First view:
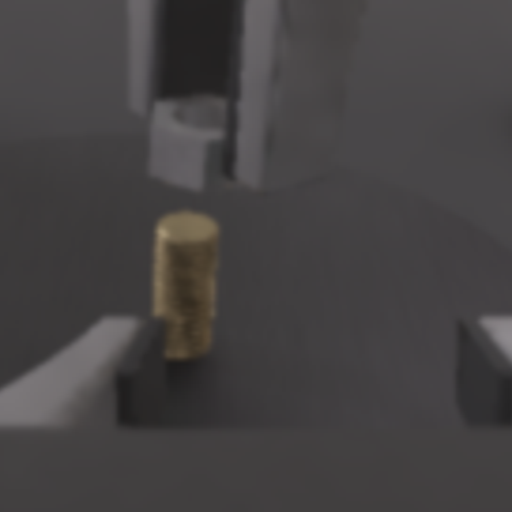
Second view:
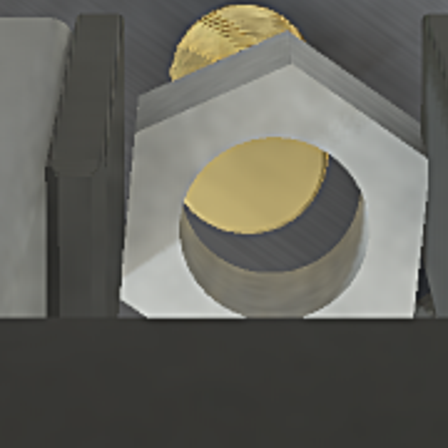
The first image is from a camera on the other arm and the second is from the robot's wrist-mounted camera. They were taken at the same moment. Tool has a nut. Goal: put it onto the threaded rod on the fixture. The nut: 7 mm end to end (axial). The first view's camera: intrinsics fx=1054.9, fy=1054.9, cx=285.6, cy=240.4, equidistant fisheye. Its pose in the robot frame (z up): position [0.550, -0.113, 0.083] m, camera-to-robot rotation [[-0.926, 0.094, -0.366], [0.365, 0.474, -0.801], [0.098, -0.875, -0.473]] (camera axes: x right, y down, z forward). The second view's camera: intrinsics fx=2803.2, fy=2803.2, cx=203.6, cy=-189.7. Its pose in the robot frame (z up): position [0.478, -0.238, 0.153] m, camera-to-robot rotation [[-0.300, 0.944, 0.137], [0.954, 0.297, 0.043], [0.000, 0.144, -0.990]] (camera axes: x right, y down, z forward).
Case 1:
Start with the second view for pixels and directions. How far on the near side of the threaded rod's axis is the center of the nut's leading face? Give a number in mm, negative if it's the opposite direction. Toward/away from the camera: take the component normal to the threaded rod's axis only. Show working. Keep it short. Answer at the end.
The second view: leading end at (270,186), threaded rod at (248,158)
The first view: leading end at (202,167), threaded rod at (188,226)
Let g be the gap along the axis, d the offset away from the second view's camera, and s the offset to the right in the second view
s ≈ 1.0 mm
In the second view it looks 1.3 mm out along the axis: 0.27 g + 0.96 d - 0.01 s = 1.3
In the first view it looks 7.3 mm out along the axis: 0.88 g - 0.3 d - 0.36 s = 7.3
Solving: g = 8.4 mm, d = -1.0 mm
Final answer: +1.0
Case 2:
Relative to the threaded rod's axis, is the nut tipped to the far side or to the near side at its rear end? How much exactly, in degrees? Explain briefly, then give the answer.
Leading end at (270,186)
10 mm back along its center line: (276,251)
If it were straight, that would be at (276,251)
The difference has a component of 0.0 px to the near side
At about 22.92 px/mm, that's 0.0 / 22.92 = 0.0 mm
Its rear end leans asin(0.0 / 10) = 0° that way
Final answer: 0 degrees
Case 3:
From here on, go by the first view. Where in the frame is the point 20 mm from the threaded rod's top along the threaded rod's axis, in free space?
(197,77)
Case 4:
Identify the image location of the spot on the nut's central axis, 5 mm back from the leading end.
(205,130)
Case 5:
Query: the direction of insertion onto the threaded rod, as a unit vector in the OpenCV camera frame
[-0.10, 0.88, 0.47]
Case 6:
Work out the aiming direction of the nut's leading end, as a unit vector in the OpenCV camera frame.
[-0.10, 0.88, 0.47]
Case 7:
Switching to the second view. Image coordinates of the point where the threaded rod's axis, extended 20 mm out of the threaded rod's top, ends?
(255,286)
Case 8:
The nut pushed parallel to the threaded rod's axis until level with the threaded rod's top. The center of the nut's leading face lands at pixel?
(266,138)
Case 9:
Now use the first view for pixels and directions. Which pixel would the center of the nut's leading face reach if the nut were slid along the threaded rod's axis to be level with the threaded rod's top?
(198,227)
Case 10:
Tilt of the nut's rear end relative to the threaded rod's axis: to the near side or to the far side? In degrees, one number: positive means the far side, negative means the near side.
0
